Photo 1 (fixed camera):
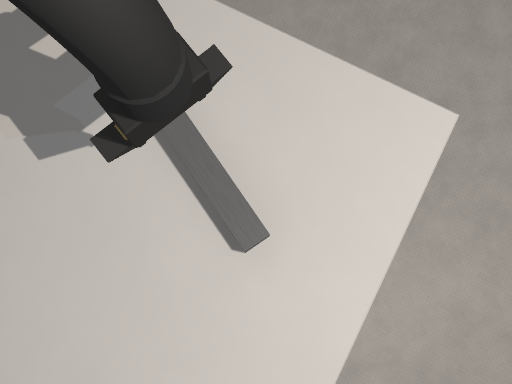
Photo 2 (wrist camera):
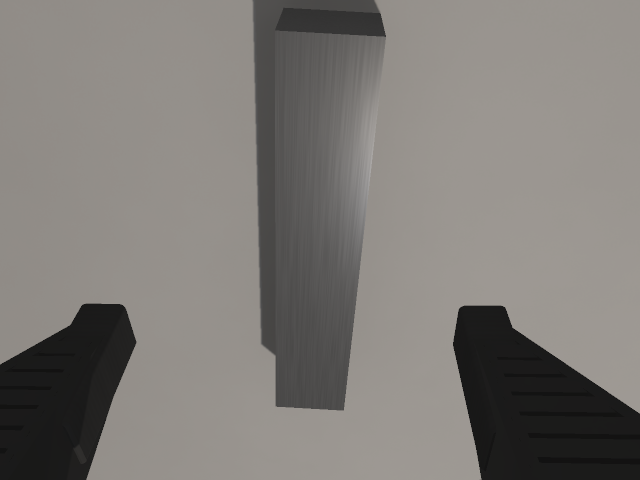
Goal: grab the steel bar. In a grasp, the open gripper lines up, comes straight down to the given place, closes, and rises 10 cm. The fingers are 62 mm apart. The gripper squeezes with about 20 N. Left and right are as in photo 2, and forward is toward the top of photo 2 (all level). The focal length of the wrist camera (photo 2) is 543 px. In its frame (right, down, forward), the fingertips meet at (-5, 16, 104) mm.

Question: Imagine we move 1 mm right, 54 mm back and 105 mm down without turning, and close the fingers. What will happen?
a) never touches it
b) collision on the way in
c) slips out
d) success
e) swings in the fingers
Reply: d

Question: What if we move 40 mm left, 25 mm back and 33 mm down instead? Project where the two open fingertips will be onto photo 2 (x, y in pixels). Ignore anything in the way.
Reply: (43, 301) and (270, 302)

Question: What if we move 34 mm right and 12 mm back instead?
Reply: (308, 372) and (617, 375)

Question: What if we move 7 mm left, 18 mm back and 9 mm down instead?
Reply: (131, 351) and (405, 353)

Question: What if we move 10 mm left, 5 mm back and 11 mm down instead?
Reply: (109, 302) and (397, 303)

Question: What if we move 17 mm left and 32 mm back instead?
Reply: (86, 424) and (357, 428)

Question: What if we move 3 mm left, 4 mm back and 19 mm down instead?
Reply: (149, 279) and (425, 280)
